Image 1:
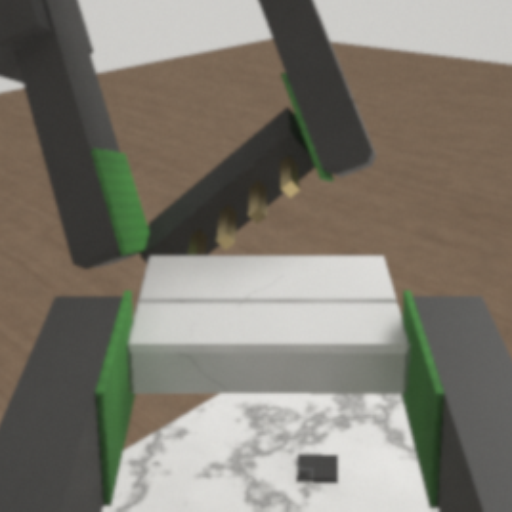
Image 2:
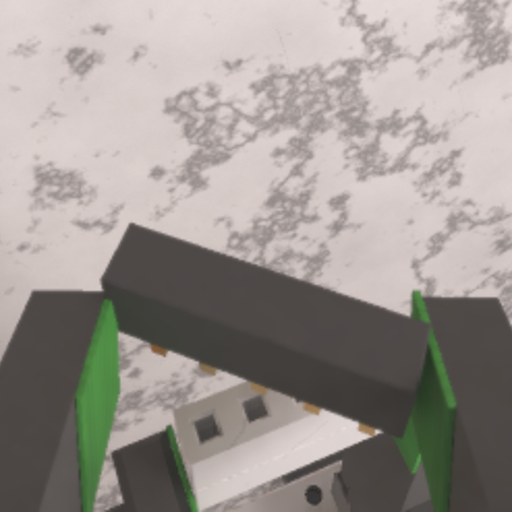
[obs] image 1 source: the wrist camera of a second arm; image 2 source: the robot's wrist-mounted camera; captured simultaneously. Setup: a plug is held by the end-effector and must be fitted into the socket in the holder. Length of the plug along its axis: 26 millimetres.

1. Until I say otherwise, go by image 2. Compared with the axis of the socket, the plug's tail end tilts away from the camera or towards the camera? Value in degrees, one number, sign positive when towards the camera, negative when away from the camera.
0
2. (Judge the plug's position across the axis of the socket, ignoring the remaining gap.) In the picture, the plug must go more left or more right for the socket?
More right
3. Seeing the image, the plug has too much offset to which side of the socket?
The left
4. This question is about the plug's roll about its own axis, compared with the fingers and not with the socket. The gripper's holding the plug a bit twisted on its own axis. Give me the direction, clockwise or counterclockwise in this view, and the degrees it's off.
Clockwise, 19°
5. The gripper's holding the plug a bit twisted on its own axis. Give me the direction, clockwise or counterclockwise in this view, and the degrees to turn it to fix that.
Counterclockwise, 19°
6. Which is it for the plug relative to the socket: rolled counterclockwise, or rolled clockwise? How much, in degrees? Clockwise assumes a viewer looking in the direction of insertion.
42 degrees clockwise
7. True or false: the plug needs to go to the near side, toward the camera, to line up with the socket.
False
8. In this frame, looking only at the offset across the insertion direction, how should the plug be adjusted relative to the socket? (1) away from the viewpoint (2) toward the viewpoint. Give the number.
1
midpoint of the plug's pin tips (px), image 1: [226, 242]
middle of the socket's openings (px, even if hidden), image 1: [266, 277]
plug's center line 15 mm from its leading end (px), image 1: [229, 203]
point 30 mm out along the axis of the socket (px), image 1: [264, 196]
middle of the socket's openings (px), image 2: [301, 388]
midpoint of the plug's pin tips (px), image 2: [260, 384]
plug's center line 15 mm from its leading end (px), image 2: [261, 340]
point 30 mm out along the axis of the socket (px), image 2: [309, 298]
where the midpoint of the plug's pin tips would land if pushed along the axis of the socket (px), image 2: [260, 411]
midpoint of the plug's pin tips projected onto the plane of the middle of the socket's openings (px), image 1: [223, 273]
